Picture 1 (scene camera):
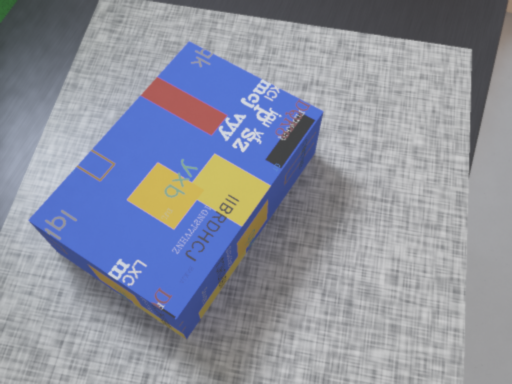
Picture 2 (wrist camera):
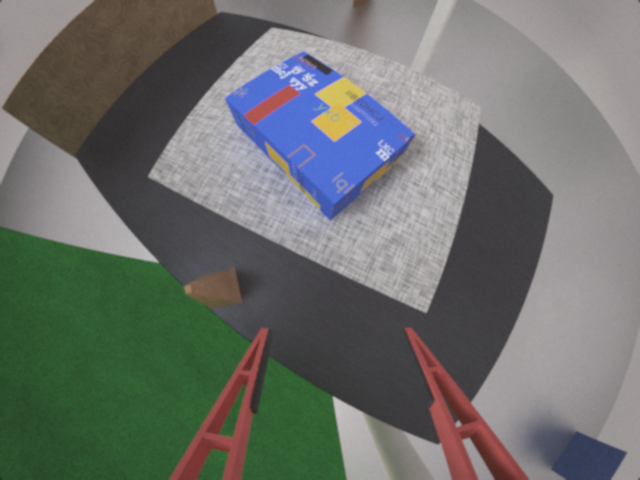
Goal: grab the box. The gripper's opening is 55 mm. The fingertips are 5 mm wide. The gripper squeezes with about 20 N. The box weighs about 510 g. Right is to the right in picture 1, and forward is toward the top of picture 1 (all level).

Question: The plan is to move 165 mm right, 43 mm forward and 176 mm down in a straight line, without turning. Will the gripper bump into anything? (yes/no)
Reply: yes
